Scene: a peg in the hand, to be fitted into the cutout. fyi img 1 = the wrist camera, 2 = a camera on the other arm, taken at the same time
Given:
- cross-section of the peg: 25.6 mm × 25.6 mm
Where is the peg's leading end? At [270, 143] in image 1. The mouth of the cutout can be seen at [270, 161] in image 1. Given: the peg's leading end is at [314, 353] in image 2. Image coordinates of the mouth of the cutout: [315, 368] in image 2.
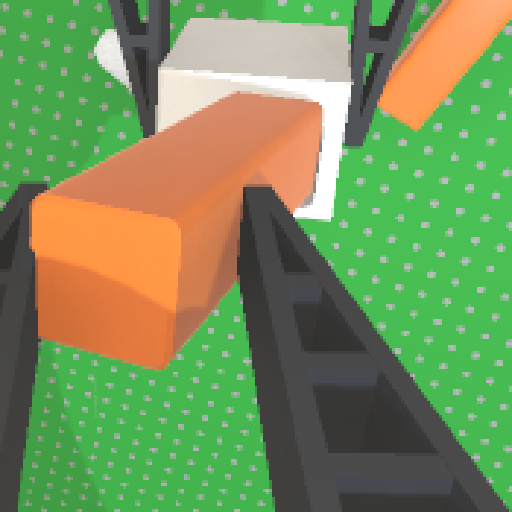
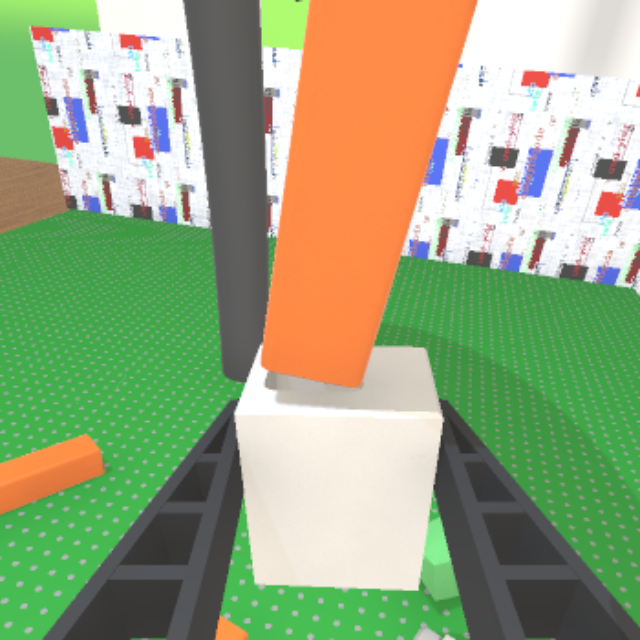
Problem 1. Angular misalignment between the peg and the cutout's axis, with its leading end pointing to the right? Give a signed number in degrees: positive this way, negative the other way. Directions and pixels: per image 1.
+12.2

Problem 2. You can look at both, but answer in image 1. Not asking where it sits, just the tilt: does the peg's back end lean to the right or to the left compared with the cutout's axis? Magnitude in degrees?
left, 12.2°

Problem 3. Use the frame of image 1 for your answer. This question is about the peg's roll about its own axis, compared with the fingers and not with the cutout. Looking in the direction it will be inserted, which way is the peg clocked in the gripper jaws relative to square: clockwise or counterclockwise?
Clockwise

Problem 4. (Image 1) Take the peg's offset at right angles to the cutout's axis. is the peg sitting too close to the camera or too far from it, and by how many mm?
too close to the camera, 8 mm

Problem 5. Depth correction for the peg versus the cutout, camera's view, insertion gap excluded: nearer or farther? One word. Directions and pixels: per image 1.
farther

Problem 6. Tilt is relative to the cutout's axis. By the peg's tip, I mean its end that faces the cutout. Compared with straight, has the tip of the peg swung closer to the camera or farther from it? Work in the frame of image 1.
farther

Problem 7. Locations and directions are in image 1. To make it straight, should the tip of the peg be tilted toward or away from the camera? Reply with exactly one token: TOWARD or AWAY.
TOWARD
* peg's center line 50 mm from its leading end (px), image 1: [212, 191]
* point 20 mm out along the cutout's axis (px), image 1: [266, 189]
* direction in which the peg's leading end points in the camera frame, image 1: [0.41, -0.32, 0.85]
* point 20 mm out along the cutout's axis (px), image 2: [314, 299]
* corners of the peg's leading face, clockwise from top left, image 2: [275, 321], [359, 339], [357, 389], [262, 370]
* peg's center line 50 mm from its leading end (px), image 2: [360, 142]
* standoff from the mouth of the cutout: 8 mm
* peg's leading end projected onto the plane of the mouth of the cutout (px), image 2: [314, 382]
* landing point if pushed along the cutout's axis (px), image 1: [272, 132]

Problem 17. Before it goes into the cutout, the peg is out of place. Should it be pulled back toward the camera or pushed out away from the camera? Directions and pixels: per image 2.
Pushed out
